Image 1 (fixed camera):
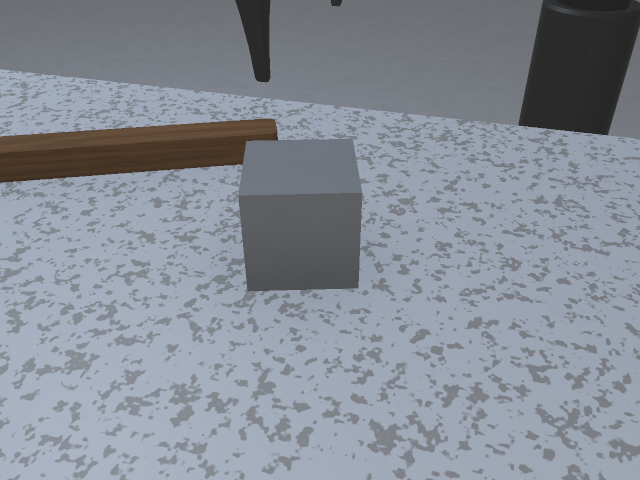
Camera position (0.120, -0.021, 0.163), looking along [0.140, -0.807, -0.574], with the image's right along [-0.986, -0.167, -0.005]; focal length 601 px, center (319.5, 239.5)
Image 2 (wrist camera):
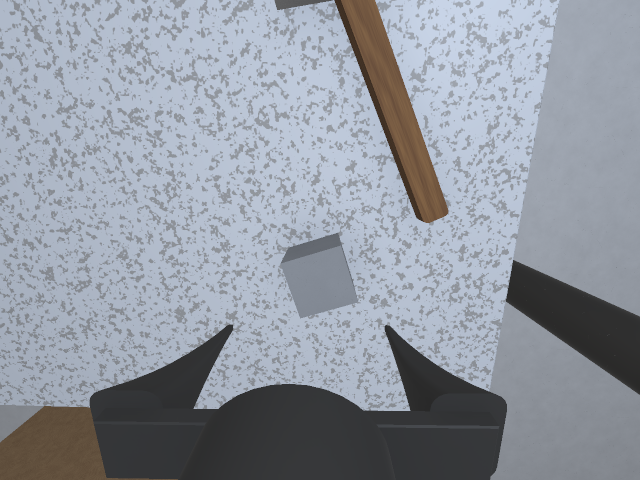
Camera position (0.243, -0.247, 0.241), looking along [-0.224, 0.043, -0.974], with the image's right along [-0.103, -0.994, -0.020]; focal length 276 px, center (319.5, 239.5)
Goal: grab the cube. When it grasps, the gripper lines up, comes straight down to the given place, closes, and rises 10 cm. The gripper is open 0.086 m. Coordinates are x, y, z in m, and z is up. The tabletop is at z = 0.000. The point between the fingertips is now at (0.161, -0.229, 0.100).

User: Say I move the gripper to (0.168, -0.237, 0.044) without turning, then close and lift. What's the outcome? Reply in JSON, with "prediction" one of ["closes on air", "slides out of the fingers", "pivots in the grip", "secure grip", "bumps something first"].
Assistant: {"prediction": "secure grip"}

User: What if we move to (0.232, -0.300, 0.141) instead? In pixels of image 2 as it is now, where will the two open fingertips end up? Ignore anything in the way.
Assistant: (355, 192) and (600, 191)

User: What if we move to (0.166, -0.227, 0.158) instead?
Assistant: (173, 398) and (410, 400)

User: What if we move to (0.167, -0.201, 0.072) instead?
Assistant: (204, 299) and (332, 299)

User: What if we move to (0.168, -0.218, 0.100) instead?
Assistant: (212, 316) and (364, 316)

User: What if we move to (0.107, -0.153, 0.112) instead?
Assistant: (114, 430) and (260, 432)

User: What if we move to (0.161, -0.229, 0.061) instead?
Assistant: (251, 297) and (373, 298)

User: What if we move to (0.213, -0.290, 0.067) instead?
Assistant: (328, 217) and (465, 216)

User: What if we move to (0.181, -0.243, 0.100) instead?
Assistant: (251, 292) and (408, 292)
